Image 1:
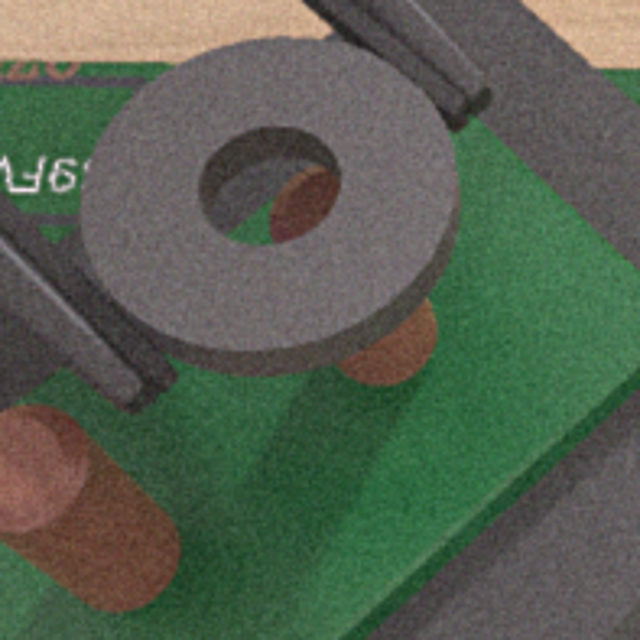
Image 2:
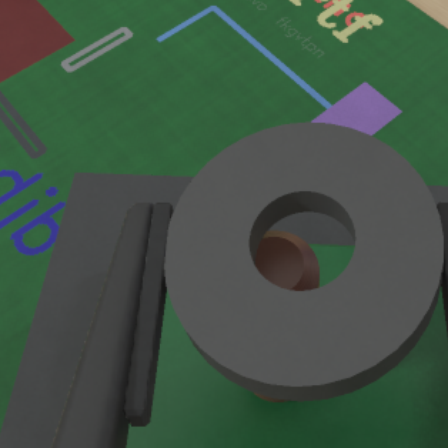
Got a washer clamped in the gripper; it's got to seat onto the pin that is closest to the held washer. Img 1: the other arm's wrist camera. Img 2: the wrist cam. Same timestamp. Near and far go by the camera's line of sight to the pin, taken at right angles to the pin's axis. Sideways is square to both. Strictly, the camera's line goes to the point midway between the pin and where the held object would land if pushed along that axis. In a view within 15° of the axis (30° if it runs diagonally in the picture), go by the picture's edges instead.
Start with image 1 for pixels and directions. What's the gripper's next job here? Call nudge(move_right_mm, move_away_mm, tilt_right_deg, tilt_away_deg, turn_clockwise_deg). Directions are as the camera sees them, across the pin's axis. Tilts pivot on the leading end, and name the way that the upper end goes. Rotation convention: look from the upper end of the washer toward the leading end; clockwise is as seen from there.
nudge(4.3, 0.6, -4, -4, 0)
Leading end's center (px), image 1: (280, 215)
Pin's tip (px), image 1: (327, 207)
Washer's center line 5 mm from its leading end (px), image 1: (270, 186)
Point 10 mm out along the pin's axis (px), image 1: (306, 157)
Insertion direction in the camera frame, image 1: [0.01, 0.45, 0.90]
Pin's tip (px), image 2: (273, 264)
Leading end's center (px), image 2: (306, 258)
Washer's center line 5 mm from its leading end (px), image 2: (302, 239)
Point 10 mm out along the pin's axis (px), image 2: (270, 224)
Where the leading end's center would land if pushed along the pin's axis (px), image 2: (306, 271)
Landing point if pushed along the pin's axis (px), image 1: (287, 231)
